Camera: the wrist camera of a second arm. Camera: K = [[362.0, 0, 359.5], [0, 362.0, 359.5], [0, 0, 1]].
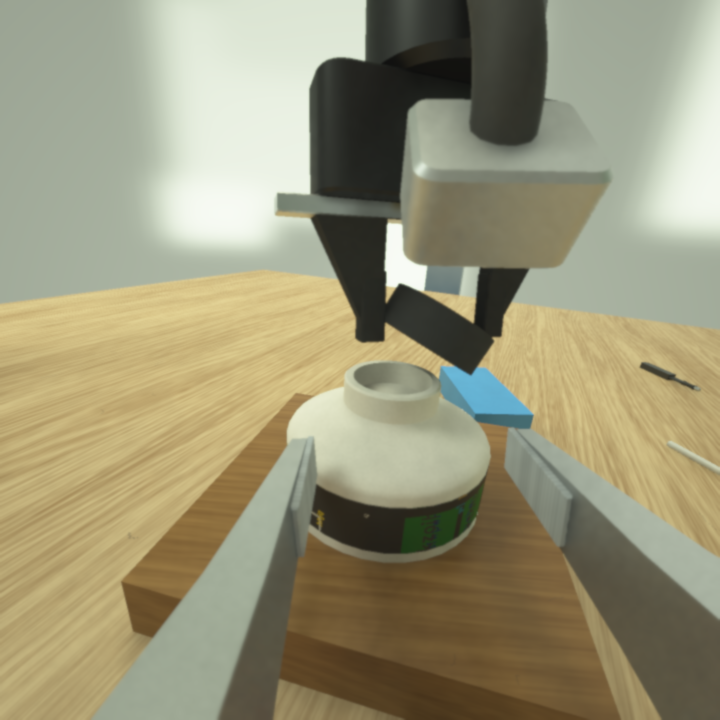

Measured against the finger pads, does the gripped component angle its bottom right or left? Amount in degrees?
30 degrees left
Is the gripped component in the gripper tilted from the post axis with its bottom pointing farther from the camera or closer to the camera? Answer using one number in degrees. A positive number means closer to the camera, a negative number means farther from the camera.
16
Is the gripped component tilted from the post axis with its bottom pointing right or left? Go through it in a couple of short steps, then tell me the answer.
Bottom at [423, 345]
10 mm back along its center line: [436, 325]
If it were straight, that would be at [426, 322]
The difference has a component of 11.1 px right
At about 2.52 px/mm, that's 11.1 / 2.52 = 4.4 mm
Its back end leans asin(4.4 / 10) = 26° that way, so its bottom points left
=> left
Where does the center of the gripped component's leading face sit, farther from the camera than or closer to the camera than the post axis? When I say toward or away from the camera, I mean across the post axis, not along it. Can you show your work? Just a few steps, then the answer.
Bottom at [423, 345], post at [392, 376]
Gap along the axis ≈ 11.3 mm
Pushed straight on, it lands at [420, 371]
Its miss has a component of 8.7 px farther from the camera
Scale that way ≈ 0.92 px/mm
Offset = 8.7 / 0.92 = 9.5 mm
=> farther
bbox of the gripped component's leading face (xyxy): [377, 317, 471, 375]
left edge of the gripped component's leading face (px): [377, 317]
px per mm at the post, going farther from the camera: 1.0
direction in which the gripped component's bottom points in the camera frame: [-0.53, 0.84, 0.14]
